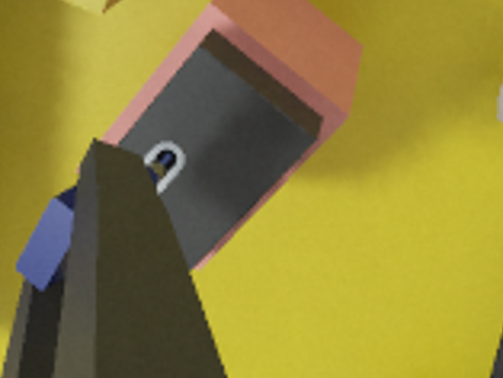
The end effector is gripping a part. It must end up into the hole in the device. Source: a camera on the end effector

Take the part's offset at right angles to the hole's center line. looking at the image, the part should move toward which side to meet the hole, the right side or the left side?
the left side

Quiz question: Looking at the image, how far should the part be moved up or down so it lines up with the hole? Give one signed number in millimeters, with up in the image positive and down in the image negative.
-1.9 mm

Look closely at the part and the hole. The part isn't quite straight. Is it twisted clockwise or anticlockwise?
anticlockwise

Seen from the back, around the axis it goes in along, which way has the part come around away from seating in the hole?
Counterclockwise

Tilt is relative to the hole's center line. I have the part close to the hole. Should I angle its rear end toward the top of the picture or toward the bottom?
Bottom

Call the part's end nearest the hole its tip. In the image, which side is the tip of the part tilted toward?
Right

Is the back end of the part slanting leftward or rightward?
It slants leftward.
